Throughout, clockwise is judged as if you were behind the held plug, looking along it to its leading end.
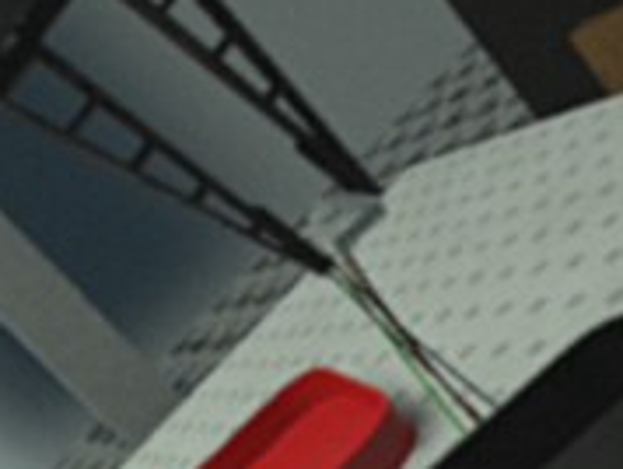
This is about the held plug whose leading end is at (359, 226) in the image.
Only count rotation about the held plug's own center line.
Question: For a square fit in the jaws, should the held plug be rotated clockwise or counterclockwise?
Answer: clockwise
